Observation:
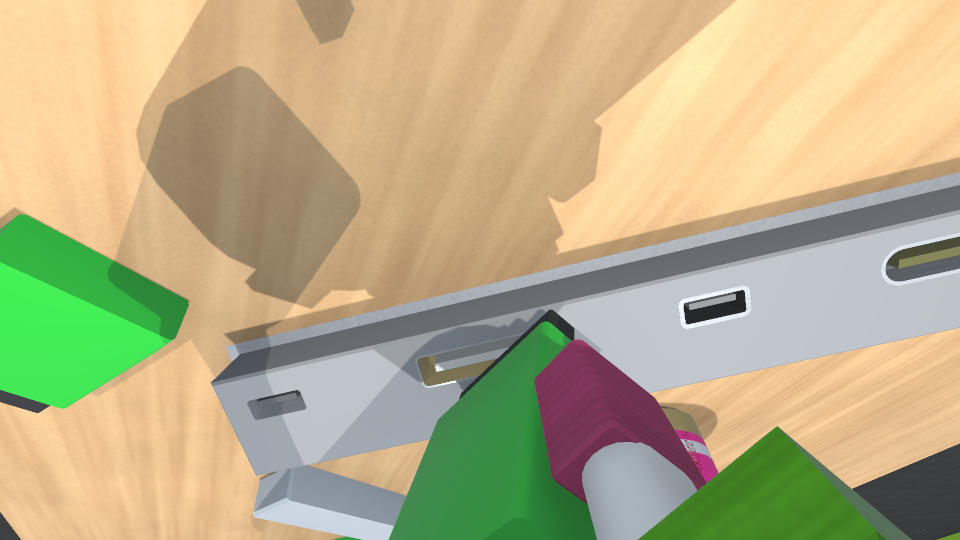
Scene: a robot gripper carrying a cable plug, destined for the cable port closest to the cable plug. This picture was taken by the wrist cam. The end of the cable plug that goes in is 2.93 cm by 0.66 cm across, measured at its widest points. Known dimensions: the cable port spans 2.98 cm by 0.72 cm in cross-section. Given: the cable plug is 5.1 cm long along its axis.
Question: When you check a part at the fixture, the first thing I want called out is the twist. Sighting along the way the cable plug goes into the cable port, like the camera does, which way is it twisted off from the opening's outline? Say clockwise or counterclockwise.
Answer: counterclockwise
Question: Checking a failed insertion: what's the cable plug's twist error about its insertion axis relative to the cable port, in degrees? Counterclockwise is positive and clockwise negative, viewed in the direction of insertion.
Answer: 36°
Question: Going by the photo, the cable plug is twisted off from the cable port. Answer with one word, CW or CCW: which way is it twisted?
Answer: CCW
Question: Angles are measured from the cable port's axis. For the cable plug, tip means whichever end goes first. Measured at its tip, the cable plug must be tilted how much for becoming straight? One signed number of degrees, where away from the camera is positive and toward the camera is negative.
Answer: +3°
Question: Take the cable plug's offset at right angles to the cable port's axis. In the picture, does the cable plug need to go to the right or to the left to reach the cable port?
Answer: It needs to go to the left.
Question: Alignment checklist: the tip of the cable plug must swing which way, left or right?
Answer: left
